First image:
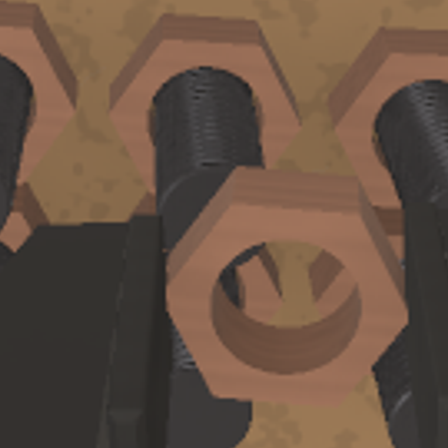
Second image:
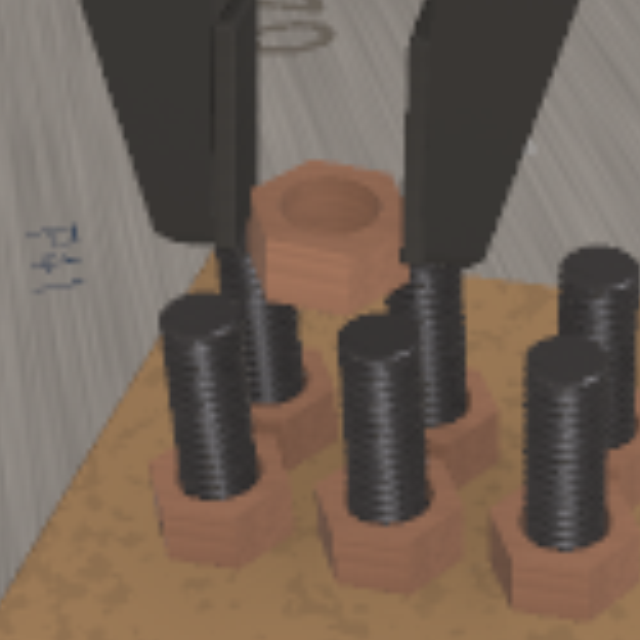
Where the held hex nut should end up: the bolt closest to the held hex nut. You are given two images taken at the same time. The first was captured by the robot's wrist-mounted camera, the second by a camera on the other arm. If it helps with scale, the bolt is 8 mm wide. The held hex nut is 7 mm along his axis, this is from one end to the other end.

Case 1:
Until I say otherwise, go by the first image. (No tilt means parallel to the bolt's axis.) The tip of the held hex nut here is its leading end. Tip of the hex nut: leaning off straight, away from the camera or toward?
Away
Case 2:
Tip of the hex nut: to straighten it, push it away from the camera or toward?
Toward
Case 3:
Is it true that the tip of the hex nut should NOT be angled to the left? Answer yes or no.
no
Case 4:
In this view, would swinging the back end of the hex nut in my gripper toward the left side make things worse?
Yes
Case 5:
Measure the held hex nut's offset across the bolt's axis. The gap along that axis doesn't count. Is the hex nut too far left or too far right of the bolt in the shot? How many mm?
Right, 4.3 mm
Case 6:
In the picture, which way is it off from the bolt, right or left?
right
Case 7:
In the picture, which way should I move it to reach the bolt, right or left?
left
